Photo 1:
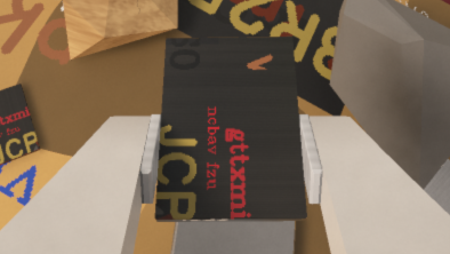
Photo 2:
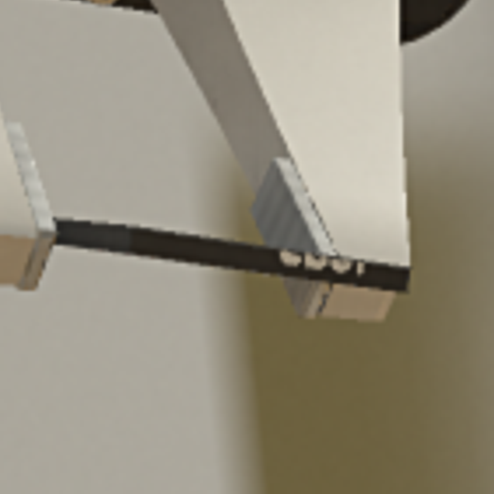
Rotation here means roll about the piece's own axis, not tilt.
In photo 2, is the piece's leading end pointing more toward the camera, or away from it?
toward

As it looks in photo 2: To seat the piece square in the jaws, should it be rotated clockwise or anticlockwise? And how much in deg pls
2° anticlockwise
